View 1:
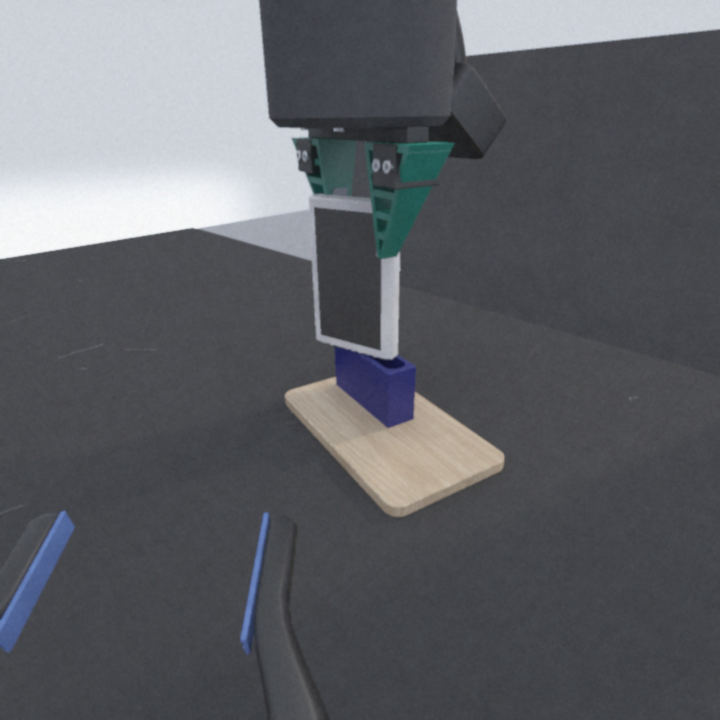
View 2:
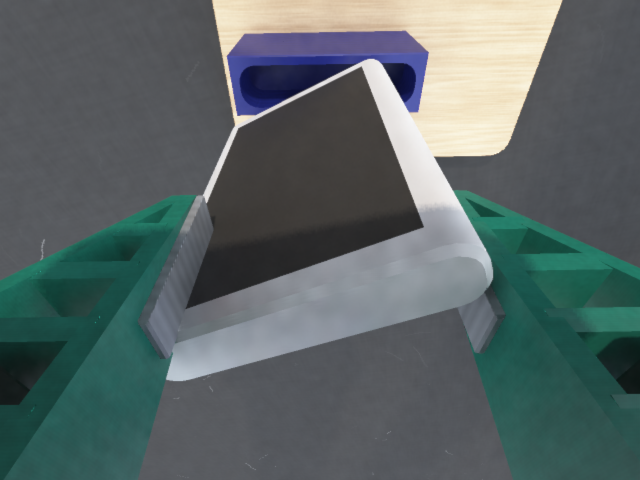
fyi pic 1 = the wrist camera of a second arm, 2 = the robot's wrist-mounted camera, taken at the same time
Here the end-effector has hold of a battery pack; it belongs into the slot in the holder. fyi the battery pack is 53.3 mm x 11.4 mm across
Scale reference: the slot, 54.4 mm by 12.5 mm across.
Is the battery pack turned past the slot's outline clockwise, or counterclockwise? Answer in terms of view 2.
counterclockwise

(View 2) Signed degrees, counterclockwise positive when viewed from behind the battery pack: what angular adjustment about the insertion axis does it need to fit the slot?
-25

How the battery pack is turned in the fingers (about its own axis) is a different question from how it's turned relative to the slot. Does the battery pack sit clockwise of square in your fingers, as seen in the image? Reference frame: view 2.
No

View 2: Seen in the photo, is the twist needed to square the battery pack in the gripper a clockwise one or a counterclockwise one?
It's a clockwise twist.

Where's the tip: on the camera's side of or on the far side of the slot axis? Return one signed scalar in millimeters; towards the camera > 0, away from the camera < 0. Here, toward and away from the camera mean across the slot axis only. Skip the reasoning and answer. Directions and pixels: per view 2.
-7.0

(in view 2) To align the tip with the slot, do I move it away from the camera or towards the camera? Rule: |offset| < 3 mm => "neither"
Towards
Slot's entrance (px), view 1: [372, 349]
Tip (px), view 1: [355, 347]
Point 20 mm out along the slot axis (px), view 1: [372, 317]
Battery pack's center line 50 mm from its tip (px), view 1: [353, 262]
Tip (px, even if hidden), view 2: [305, 110]
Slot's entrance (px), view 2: [327, 86]
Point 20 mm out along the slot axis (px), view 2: [329, 109]
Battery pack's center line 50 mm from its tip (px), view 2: [300, 197]
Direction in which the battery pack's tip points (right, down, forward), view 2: [-0.01, -0.66, 0.75]
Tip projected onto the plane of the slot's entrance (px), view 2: [305, 109]
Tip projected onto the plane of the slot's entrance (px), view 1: [355, 348]
